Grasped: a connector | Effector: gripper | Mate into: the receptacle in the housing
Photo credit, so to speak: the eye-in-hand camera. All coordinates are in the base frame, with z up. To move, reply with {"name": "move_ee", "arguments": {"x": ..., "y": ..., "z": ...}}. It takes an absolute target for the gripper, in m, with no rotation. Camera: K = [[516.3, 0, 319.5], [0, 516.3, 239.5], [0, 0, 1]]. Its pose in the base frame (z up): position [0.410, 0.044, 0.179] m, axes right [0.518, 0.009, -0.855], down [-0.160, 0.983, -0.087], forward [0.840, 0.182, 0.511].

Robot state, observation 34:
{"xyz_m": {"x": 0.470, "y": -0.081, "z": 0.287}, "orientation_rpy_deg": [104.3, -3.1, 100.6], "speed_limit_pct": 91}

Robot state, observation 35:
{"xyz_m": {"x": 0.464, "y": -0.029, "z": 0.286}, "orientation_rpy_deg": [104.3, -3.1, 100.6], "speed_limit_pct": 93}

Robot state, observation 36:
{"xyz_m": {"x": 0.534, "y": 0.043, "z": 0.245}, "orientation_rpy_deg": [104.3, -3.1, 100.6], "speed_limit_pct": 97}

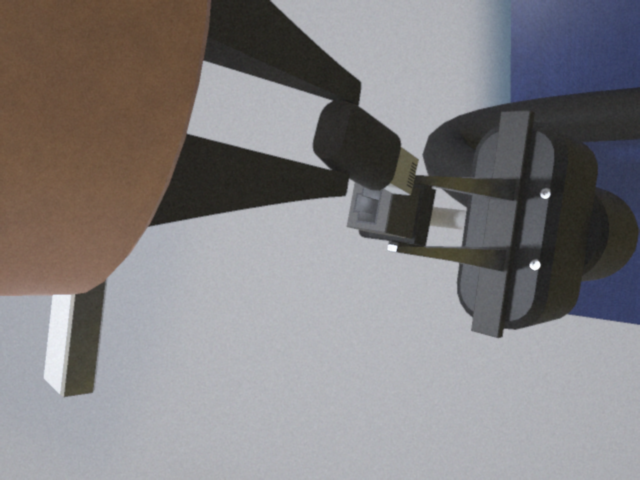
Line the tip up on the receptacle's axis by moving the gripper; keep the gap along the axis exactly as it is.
{"name": "move_ee", "arguments": {"x": 0.535, "y": 0.052, "z": 0.260}}
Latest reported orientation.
[104.3, -3.1, 100.6]
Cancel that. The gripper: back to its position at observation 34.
{"name": "move_ee", "arguments": {"x": 0.470, "y": -0.081, "z": 0.287}}
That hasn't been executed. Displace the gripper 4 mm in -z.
{"name": "move_ee", "arguments": {"x": 0.534, "y": 0.043, "z": 0.241}}
